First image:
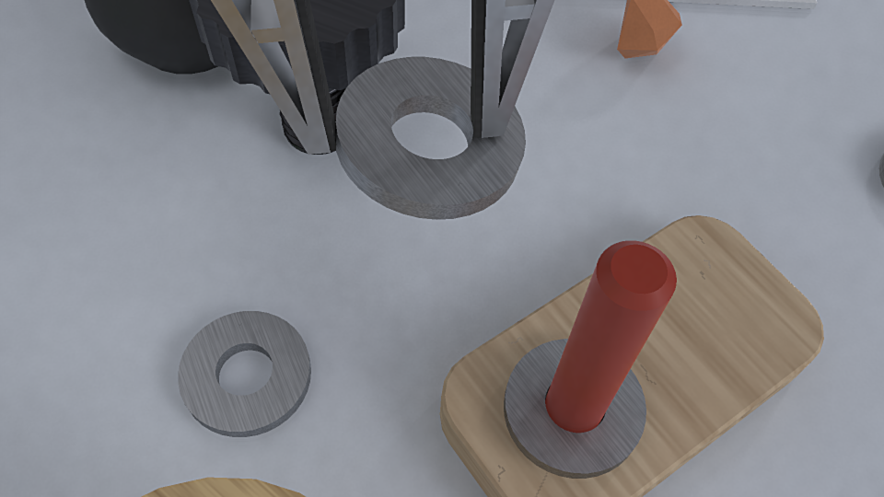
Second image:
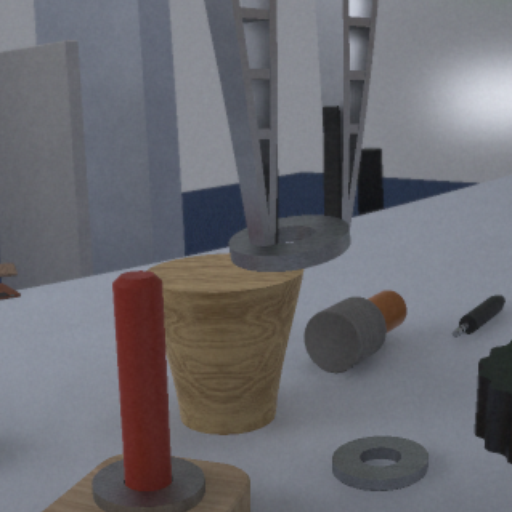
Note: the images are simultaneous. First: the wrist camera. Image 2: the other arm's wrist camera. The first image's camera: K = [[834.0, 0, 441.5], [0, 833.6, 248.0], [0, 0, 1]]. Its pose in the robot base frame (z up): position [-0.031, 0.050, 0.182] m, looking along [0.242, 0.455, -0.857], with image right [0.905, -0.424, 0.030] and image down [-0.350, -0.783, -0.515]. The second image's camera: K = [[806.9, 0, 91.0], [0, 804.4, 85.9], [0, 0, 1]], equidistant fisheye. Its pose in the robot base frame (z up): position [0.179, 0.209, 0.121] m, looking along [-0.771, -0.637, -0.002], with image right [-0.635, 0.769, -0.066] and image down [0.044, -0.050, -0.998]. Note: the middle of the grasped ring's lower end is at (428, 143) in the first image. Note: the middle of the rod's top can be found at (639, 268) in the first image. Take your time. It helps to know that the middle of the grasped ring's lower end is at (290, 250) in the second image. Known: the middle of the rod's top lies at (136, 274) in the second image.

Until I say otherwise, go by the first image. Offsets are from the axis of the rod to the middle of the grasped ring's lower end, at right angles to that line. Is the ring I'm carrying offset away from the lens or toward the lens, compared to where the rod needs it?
It's offset away from the lens.

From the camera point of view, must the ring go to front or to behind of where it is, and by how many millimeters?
To front, 12 mm

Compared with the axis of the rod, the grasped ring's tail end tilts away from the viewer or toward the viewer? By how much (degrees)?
4 degrees away

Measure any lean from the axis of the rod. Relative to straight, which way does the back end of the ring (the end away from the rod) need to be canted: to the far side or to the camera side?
Camera side

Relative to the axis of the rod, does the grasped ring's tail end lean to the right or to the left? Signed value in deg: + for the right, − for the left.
8

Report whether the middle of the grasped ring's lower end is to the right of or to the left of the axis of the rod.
left

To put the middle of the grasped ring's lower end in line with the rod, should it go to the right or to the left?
right

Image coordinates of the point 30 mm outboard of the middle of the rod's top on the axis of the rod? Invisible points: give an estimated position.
(697, 144)

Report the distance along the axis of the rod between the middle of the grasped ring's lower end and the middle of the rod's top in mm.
4 mm

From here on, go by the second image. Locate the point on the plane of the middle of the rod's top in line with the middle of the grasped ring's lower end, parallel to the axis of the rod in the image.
(291, 265)

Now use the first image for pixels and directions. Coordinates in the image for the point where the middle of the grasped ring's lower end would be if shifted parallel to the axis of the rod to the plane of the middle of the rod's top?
(427, 158)
